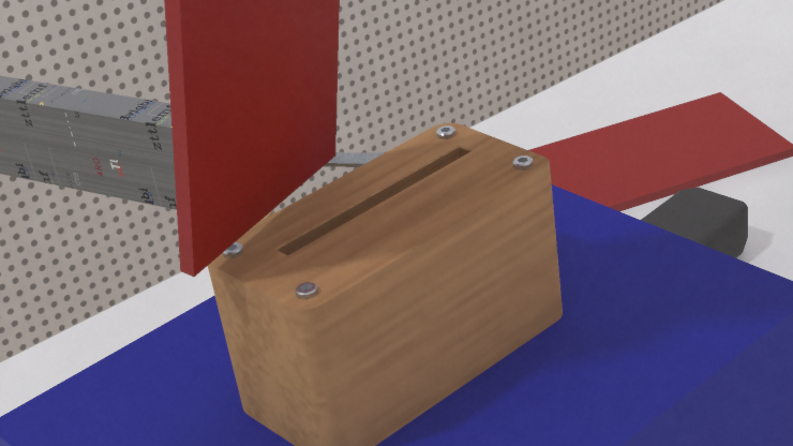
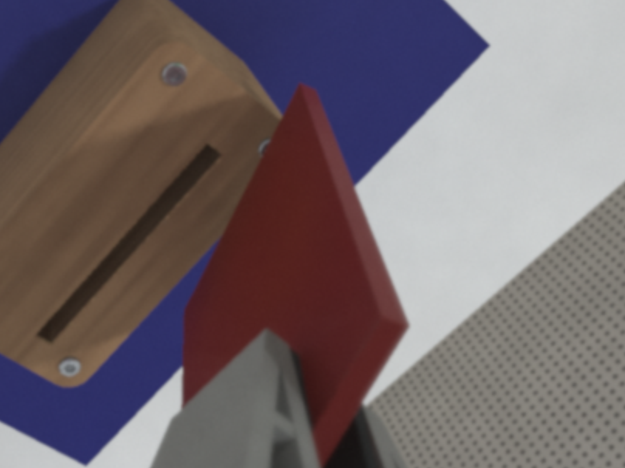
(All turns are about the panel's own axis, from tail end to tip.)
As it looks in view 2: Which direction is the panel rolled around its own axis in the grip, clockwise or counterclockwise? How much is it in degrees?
Counterclockwise, 17 degrees

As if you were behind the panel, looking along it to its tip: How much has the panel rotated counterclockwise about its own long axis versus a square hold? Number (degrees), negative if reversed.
+17

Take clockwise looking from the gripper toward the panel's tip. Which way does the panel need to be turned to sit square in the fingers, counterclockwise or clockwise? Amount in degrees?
Clockwise, 17 degrees
